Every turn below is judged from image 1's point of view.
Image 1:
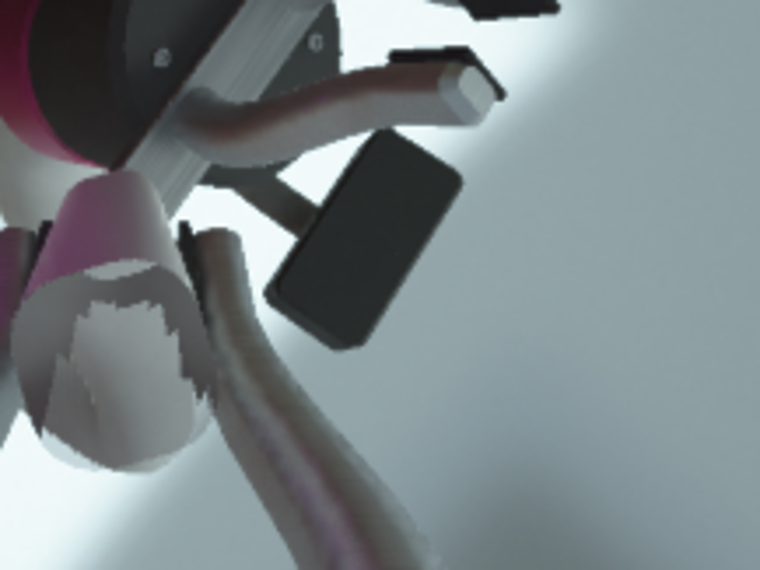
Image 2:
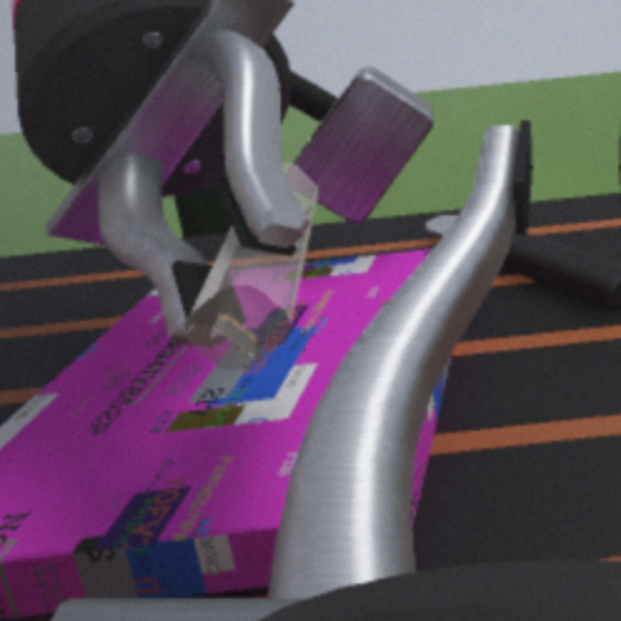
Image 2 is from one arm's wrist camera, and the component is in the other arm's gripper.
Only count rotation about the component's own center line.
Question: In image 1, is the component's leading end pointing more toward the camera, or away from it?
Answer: Away
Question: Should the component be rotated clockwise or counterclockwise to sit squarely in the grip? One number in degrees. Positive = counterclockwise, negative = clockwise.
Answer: -16
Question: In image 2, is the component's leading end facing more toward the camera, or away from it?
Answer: Toward
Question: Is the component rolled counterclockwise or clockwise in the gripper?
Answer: Counterclockwise
